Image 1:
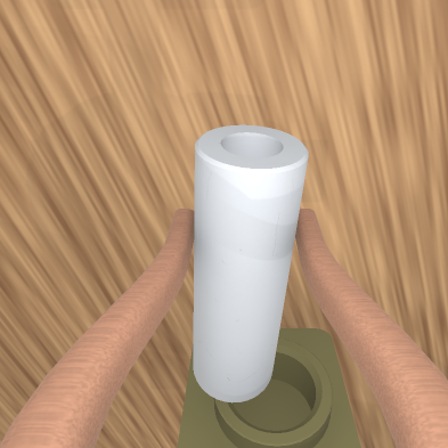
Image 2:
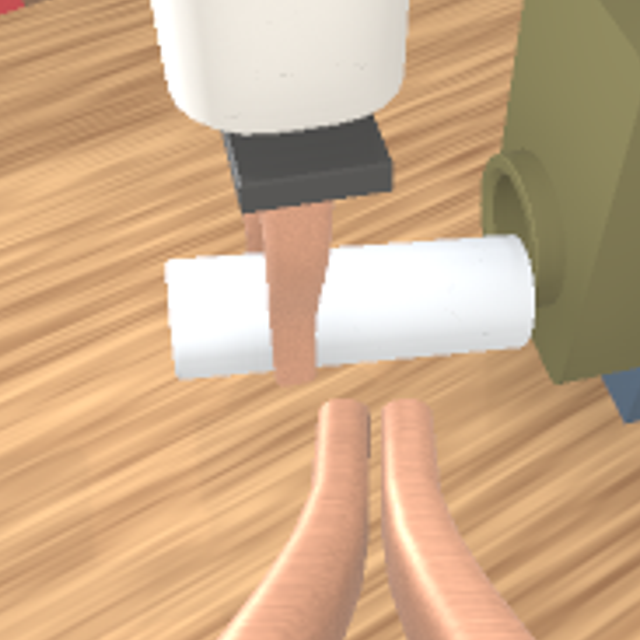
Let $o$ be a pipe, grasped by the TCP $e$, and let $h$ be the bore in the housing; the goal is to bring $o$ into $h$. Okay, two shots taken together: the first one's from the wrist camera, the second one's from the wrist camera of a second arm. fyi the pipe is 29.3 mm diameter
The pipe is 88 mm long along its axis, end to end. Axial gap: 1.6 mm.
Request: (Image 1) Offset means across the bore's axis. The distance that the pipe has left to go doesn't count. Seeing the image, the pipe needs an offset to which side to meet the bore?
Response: The right
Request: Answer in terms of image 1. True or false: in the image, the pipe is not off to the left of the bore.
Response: False
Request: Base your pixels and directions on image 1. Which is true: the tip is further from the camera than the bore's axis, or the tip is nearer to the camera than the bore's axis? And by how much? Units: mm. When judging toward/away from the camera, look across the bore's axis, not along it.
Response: further, 6.6 mm
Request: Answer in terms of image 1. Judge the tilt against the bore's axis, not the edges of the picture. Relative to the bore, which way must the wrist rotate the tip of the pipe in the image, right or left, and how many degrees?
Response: Right, 4 degrees
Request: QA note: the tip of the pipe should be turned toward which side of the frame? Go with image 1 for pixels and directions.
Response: Right
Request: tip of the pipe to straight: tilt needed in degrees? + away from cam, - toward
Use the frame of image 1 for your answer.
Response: -4°
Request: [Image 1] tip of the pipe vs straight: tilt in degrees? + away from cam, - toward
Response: +4°
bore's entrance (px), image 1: x=272, y=383
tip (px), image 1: x=233, y=362
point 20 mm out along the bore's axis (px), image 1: x=274, y=341
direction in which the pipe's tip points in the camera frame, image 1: [-0.07, 0.88, 0.48]
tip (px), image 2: x=514, y=291
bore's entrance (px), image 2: x=505, y=233
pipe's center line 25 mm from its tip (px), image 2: x=421, y=299
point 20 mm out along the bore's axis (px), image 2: x=433, y=246
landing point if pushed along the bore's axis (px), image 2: x=520, y=290
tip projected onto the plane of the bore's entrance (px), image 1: x=233, y=366
